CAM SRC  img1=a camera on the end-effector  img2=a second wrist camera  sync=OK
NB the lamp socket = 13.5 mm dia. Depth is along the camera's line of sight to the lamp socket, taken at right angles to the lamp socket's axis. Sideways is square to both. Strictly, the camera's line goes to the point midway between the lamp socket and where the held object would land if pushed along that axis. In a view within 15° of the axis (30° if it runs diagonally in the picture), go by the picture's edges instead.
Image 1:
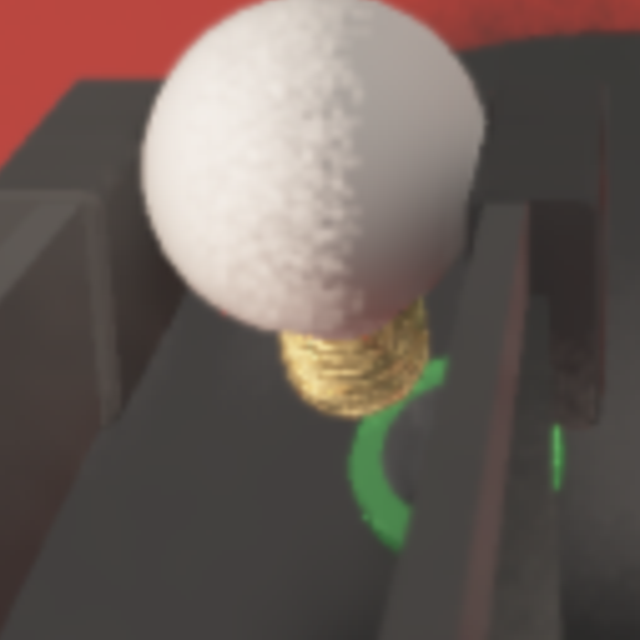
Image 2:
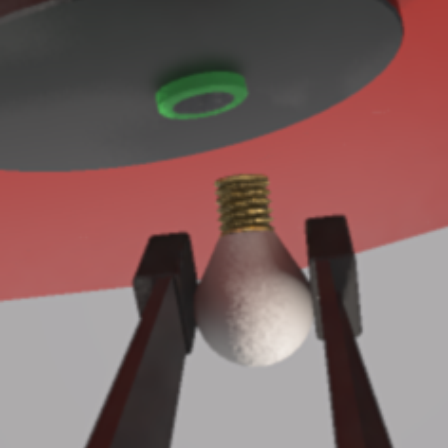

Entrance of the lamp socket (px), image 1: (453, 446)
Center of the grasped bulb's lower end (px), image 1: (359, 356)
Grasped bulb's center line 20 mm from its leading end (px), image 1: (330, 215)
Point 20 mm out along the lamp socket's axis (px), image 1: (408, 328)
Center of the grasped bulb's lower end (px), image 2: (241, 179)
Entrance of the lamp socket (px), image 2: (203, 103)
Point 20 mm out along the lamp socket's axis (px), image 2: (223, 193)
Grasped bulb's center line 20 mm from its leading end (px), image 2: (251, 273)
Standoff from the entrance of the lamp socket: 18.2 mm
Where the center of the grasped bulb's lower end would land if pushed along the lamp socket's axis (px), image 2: (223, 97)
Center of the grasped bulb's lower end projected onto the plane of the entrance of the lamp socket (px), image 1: (404, 461)

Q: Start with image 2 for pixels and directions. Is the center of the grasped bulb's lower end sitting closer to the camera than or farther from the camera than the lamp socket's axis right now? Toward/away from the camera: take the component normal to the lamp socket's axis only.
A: Closer
